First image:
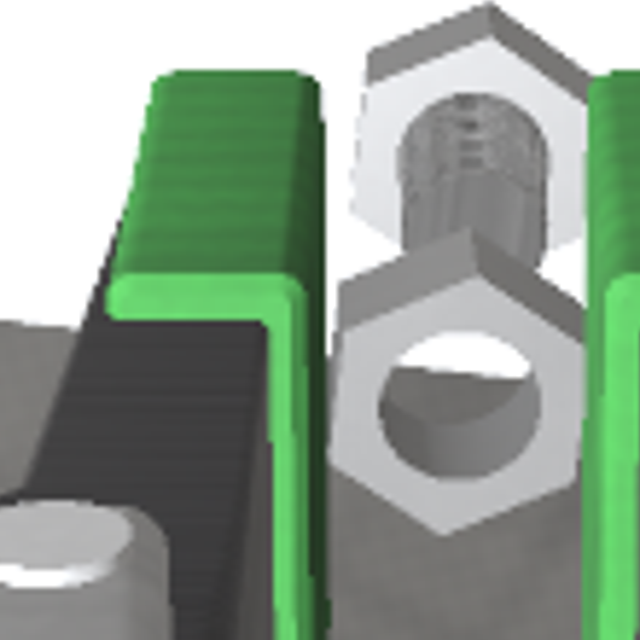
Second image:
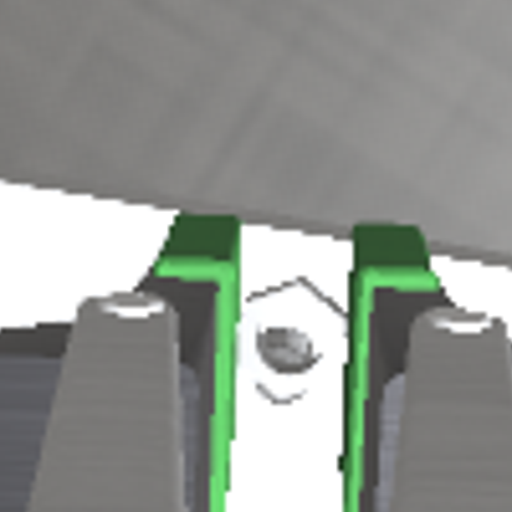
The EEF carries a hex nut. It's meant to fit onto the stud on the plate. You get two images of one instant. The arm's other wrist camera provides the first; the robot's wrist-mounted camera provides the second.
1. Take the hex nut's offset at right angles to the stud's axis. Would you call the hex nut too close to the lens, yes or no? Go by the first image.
No
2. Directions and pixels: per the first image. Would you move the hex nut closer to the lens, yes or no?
Yes
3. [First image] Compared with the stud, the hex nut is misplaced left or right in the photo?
Left
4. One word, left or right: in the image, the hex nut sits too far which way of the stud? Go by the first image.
left
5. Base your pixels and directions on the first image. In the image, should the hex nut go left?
No
